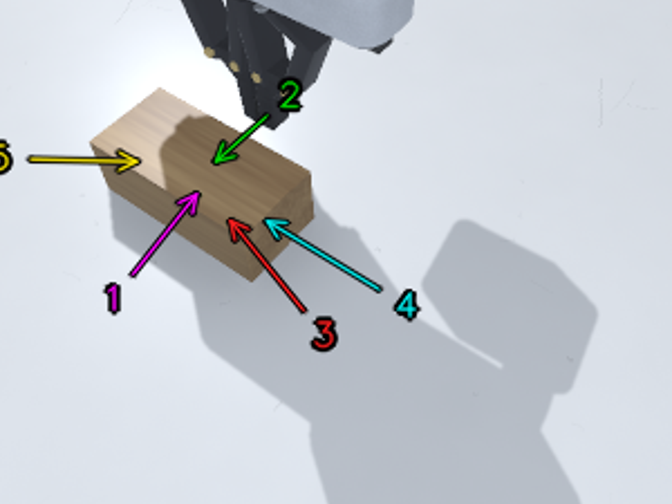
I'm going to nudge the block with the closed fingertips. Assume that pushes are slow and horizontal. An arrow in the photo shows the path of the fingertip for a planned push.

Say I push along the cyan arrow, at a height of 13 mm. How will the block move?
It slides along with almost no turn.
